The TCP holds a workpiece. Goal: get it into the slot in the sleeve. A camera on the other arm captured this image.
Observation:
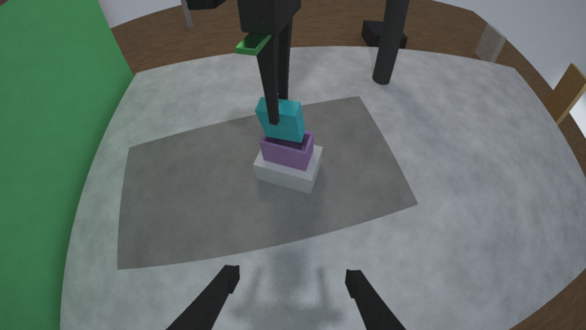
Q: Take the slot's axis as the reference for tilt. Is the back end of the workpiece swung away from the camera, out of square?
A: No
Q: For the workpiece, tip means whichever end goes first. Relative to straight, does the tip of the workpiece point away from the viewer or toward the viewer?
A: away
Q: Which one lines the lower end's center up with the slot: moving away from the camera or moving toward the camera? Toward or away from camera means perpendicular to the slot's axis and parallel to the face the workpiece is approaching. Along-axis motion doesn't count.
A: away
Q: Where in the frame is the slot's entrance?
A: (287, 137)
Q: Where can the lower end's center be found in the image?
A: (285, 133)
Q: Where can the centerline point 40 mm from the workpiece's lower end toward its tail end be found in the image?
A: (280, 116)
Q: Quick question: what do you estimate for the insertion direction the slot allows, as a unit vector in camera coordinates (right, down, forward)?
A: [0.03, 0.54, 0.84]
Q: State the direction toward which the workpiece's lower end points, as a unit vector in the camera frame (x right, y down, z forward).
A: [0.14, 0.42, 0.90]
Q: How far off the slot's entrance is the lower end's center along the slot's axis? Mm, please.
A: 12.6 mm
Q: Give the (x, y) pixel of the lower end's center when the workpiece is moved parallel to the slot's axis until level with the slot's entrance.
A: (286, 138)
